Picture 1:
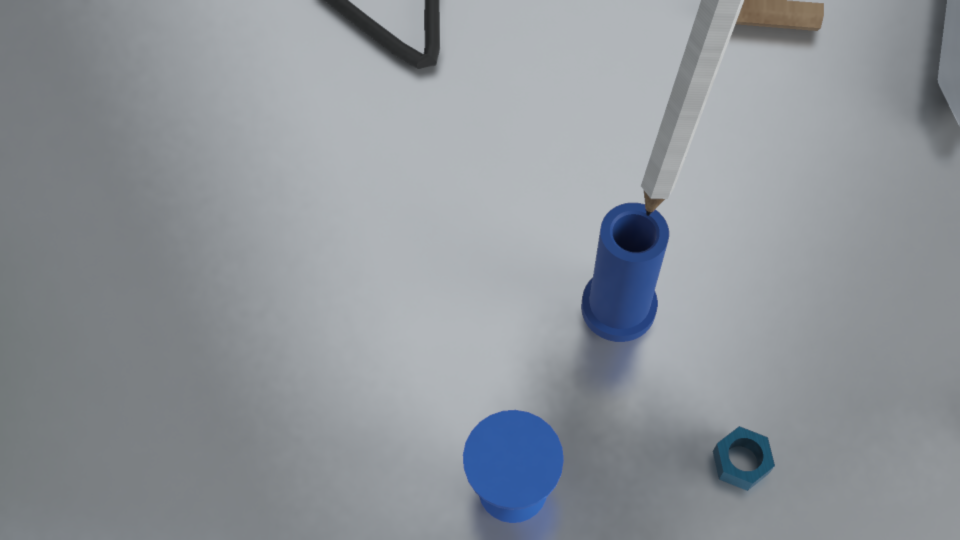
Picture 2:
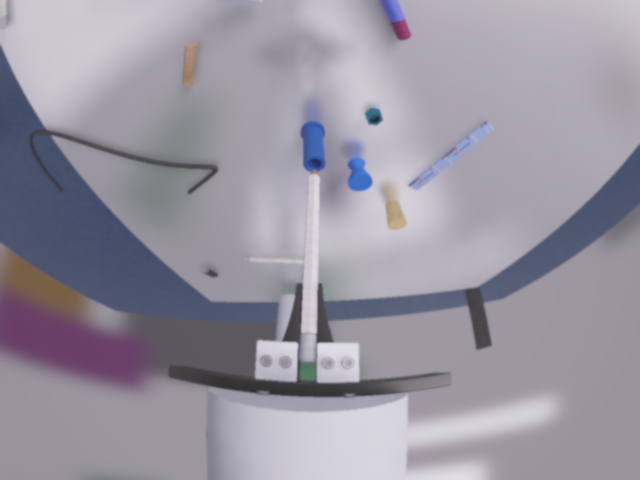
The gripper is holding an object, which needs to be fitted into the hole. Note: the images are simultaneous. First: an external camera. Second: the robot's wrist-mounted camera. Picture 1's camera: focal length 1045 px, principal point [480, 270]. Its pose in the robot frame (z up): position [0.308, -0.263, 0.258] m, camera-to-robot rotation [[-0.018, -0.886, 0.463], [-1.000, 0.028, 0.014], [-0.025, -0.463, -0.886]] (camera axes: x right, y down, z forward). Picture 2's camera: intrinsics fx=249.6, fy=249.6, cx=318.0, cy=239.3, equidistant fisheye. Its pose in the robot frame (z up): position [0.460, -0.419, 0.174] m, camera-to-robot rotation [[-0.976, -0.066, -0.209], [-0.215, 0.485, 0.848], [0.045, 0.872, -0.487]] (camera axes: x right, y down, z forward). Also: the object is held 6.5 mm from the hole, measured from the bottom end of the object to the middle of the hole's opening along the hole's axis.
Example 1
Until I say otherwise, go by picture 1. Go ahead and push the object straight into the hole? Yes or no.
No. Swing the object's rear end 4° left and 6° towards the camera, pivoting on its leading end. Move the object 2 mm left and 1 mm towards the camera. Then push it straight in.
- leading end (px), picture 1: [647, 214]
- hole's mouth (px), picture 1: [634, 231]
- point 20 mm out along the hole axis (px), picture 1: [644, 186]
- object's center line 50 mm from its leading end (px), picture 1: [700, 63]
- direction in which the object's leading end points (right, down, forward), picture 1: [-0.07, 0.53, 0.84]
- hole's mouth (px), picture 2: [314, 164]
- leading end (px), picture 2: [314, 168]
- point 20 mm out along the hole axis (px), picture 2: [315, 184]
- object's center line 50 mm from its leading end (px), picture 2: [312, 223]
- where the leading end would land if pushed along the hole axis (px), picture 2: [313, 161]
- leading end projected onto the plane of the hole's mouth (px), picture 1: [644, 228]
